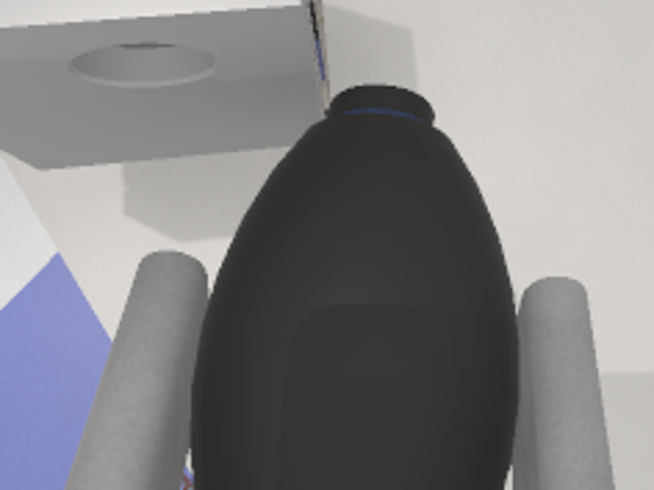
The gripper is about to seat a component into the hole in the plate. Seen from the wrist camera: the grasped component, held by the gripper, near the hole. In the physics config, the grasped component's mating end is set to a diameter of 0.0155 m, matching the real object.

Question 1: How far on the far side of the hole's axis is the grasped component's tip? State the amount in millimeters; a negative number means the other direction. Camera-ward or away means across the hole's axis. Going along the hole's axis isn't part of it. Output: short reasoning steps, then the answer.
Tip at (382, 108), hole at (145, 66)
Gap along the axis ≈ 3.8 mm
Pushed straight in, it lands at (379, 83)
Its miss has a component of 31.3 px further from the camera
Scale that way ≈ 2.11 px/mm
Offset = 31.3 / 2.11 = 14.8 mm
So: 14.8
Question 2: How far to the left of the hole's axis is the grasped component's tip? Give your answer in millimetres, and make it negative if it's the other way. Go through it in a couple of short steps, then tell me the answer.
Tip at (382, 108), hole at (145, 66)
Gap along the axis ≈ 3.8 mm
Pushed straight in, it lands at (379, 83)
Its miss has a component of 230.7 px to the right
Scale that way ≈ 7.47 px/mm
Offset = 230.7 / 7.47 = 30.9 mm
So: -30.9
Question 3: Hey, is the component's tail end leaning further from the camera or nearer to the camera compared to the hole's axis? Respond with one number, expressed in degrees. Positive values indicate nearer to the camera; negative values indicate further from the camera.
12
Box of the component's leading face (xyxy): [332, 84, 432, 130]
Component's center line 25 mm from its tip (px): (368, 273)
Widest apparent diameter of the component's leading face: 100 px
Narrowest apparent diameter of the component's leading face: 45 px
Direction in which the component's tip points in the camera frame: [0.03, -0.88, 0.47]
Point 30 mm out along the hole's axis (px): (154, 309)
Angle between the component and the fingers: 23°
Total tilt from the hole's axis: 16°
